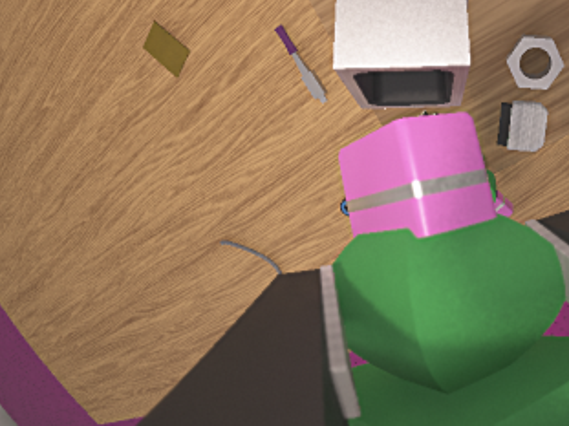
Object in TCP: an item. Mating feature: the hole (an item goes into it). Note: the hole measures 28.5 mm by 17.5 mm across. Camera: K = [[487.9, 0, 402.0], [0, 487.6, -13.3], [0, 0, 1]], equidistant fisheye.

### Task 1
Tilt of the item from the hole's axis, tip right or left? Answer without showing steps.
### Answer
left
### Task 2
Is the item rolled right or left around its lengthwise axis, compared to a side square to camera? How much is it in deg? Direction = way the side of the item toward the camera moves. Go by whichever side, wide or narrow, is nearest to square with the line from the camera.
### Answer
right, 32°
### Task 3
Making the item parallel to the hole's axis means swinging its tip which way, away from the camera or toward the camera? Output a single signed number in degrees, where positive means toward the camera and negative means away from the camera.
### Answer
1
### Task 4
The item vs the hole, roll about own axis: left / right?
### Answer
right
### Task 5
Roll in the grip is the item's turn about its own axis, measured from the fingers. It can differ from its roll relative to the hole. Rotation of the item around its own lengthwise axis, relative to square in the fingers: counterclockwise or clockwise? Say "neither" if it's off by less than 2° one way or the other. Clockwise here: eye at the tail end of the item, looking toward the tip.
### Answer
clockwise
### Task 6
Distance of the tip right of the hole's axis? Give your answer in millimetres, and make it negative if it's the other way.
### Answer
-1.5
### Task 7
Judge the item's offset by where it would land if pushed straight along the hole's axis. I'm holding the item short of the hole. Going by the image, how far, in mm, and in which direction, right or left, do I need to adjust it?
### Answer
1.5 mm, right
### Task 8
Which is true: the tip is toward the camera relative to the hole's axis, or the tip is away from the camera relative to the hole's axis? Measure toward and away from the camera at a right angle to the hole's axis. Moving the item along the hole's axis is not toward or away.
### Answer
toward
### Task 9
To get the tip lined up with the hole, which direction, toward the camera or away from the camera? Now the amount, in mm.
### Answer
away, 10.3 mm
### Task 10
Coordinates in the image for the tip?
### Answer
[399, 133]
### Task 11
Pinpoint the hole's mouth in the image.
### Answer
[406, 90]
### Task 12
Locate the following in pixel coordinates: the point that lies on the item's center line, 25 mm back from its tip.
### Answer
[428, 265]
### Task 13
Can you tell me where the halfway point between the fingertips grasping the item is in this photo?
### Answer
[434, 267]
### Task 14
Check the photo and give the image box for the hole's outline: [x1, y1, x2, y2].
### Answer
[355, 70, 450, 105]
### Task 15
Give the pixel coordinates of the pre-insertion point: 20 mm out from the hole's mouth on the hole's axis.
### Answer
[408, 185]
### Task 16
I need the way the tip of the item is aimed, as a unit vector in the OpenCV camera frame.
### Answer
[-0.20, -0.88, 0.44]
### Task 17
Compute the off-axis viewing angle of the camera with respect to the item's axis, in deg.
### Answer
81°
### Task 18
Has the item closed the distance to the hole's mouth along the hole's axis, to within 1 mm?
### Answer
no
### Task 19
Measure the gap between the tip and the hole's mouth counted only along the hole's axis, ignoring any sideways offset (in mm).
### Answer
10.7 mm
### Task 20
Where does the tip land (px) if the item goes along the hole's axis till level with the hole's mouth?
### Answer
[399, 77]
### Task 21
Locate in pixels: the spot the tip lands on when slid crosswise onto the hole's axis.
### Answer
[407, 141]
